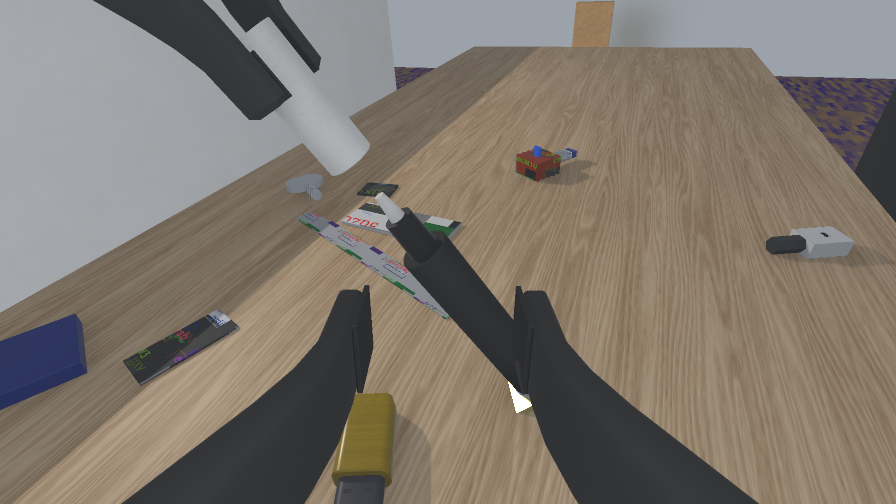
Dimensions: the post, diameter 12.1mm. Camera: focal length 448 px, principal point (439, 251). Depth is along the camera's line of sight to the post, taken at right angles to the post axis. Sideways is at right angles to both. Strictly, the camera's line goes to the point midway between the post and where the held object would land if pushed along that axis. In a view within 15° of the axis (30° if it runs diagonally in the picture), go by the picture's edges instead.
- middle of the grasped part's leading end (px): (351, 159)
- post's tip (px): (379, 195)
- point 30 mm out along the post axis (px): (320, 126)
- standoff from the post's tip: 15.8 mm
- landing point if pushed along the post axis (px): (380, 194)
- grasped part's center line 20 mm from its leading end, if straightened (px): (309, 109)
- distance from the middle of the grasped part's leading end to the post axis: 0.6 mm
